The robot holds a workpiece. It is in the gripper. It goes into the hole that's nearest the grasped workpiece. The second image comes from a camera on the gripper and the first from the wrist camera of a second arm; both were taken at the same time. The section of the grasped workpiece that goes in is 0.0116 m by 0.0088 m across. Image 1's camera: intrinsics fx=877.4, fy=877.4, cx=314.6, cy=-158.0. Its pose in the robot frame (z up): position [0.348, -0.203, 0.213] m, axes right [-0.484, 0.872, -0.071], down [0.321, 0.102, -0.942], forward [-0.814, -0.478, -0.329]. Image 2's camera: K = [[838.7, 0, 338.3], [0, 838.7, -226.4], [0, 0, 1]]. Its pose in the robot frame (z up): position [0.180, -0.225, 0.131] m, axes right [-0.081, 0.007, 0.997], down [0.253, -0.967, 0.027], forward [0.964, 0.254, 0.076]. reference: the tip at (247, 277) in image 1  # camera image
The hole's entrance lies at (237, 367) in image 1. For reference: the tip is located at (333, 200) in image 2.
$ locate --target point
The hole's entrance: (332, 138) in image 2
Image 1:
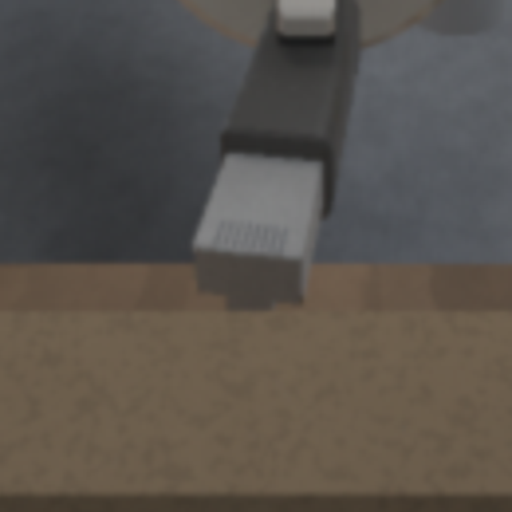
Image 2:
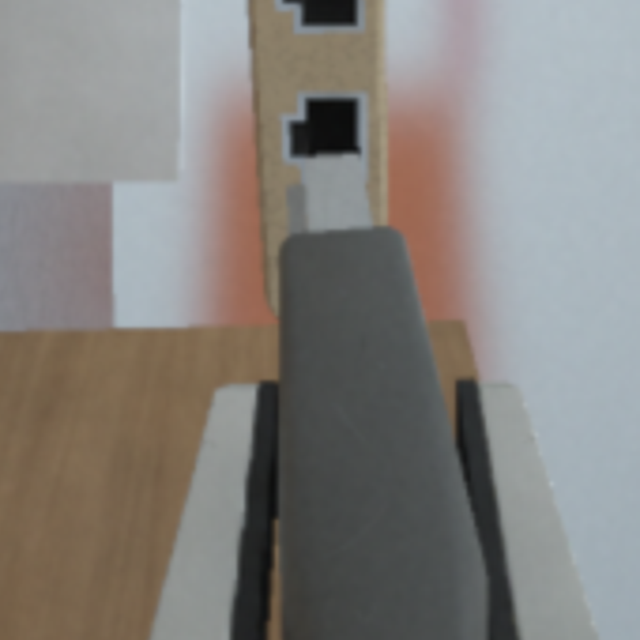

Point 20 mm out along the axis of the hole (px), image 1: (252, 223)
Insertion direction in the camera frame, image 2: [0.01, -0.25, 0.97]
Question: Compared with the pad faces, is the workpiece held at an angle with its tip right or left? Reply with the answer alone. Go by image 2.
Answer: Left
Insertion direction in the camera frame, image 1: [0.00, 0.25, -0.97]
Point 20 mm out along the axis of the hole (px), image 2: (329, 260)
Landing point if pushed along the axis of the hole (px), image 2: (334, 137)
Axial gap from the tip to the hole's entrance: 11.3 mm
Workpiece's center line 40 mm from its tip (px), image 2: (371, 532)
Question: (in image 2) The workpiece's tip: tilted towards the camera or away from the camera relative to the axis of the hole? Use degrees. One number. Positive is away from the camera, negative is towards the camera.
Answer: +9.1
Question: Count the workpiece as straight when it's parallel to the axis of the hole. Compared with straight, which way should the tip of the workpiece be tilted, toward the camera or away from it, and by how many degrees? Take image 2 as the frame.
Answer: Toward the camera, 9.1°
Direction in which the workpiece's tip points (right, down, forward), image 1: [-0.15, 0.34, -0.93]
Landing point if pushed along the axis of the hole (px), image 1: (238, 365)
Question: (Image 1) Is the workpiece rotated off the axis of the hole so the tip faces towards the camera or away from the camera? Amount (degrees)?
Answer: Away, 6.3°
